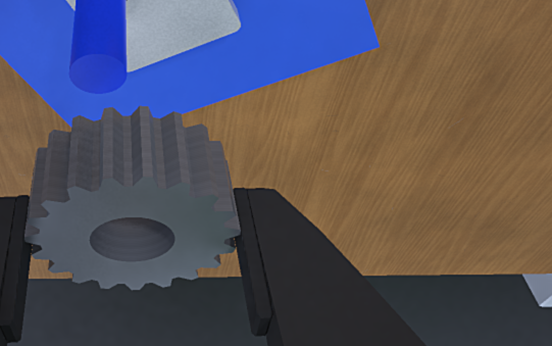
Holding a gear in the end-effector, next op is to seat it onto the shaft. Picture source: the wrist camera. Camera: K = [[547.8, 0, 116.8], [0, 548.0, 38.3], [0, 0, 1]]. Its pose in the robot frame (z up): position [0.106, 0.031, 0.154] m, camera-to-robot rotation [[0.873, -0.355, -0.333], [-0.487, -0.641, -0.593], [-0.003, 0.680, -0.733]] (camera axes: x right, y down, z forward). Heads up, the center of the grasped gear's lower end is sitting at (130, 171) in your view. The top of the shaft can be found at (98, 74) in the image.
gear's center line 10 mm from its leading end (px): (131, 223)
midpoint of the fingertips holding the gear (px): (131, 201)
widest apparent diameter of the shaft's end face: 58 px
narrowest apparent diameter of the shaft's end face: 40 px
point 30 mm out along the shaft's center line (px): (93, 201)
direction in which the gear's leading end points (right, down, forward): [-0.01, -0.65, 0.76]
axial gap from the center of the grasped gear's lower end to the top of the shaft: 25.8 mm
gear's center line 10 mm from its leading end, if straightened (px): (131, 224)
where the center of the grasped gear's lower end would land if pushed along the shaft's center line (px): (128, 64)
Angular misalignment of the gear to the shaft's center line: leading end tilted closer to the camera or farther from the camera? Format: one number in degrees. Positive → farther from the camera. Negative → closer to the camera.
2
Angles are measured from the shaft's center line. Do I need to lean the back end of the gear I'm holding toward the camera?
No.
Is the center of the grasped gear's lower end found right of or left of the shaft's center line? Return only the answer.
right
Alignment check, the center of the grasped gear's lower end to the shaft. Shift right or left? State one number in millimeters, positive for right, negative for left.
-6.4
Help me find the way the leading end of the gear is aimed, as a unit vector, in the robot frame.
[-0.03, -0.03, -1.00]
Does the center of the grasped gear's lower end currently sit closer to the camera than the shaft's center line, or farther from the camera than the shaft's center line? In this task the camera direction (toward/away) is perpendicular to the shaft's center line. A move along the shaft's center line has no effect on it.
closer
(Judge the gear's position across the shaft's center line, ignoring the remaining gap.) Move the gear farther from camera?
Yes
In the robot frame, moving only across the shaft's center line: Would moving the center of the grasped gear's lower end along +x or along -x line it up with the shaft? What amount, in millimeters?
-x, 7.1 mm
